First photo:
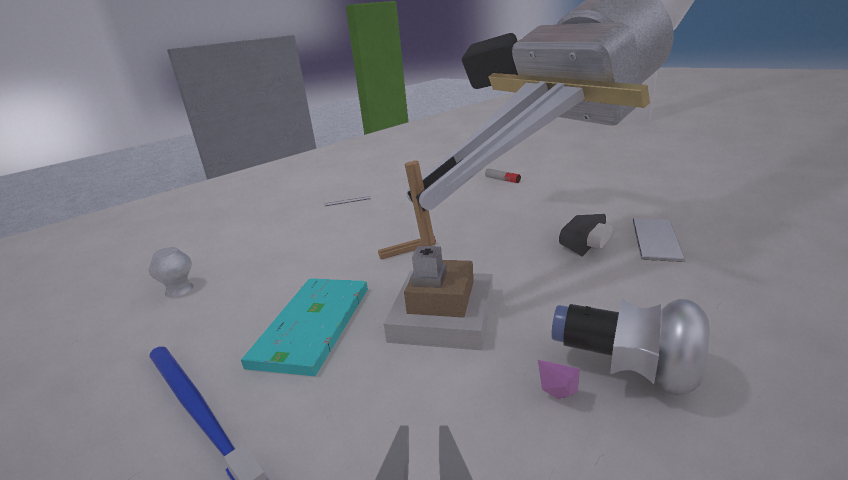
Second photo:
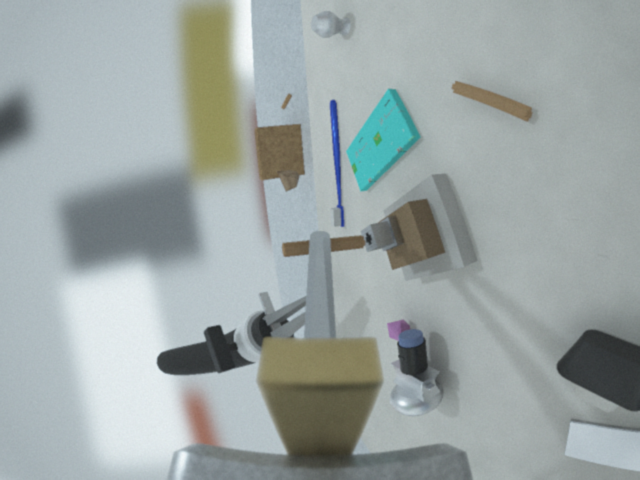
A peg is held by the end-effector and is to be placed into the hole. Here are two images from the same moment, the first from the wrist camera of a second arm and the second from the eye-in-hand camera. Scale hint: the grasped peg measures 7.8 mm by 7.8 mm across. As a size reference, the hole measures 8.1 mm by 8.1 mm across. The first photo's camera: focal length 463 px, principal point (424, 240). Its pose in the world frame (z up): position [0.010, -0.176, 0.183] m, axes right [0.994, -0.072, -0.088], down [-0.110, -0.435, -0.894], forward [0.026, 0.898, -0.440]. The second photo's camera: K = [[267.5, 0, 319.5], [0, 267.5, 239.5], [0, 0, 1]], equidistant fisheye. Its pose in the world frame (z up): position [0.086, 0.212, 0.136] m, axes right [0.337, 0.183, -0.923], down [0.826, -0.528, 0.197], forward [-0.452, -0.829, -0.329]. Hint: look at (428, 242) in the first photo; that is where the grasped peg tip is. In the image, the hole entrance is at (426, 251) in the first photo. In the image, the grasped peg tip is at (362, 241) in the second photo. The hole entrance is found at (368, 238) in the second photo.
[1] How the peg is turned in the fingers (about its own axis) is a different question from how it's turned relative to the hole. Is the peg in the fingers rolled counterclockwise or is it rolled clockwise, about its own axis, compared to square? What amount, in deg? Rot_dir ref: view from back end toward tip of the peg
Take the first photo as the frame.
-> Hard to tell from this view: probably between 9° counterclockwise and 41° counterclockwise. I'd look again from closer, or from another side.
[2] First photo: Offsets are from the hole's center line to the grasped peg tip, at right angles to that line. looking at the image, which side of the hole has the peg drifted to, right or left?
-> right
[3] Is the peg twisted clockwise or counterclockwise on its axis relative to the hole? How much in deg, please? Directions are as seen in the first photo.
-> Can't tell exactly from this view: somewhere between 51° clockwise and 19° clockwise. I'd look again from closer, or from another side.
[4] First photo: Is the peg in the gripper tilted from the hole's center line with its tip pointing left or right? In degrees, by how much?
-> Right, 6°
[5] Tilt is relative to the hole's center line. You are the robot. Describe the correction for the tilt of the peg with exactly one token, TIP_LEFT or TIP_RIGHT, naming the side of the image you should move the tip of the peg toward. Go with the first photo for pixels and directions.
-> TIP_LEFT
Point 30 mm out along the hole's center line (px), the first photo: (422, 206)
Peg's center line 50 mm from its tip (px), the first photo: (411, 164)
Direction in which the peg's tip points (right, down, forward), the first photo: [0.19, 0.89, 0.41]
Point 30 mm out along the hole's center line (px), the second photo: (326, 248)
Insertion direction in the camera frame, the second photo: [0.92, -0.20, 0.33]
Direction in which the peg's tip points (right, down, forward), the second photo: [0.95, -0.09, 0.31]
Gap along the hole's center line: 5 mm
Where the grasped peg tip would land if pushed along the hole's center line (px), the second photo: (370, 239)
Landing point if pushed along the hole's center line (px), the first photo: (429, 250)
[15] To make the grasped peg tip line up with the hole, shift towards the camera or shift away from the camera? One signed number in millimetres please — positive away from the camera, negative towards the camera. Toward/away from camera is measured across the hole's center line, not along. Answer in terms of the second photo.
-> 2
